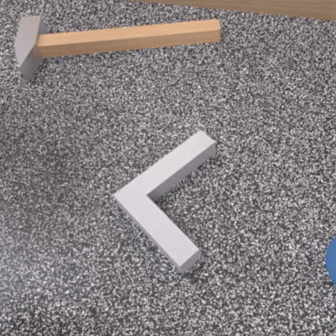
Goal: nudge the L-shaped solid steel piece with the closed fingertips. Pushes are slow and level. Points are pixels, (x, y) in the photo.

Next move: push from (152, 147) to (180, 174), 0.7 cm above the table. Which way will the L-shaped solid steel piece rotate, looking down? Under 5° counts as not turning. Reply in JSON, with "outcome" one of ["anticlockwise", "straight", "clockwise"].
{"outcome": "clockwise"}
